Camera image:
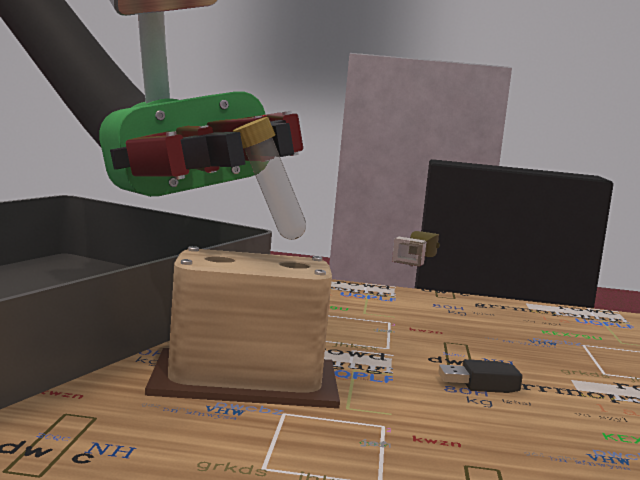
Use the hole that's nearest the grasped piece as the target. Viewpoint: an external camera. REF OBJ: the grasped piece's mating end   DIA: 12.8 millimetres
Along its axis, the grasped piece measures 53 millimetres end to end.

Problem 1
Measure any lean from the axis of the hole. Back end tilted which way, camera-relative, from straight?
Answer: Toward the camera.
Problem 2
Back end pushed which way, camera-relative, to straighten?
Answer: Away from the camera.
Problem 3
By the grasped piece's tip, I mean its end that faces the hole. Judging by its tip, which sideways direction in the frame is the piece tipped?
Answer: Right
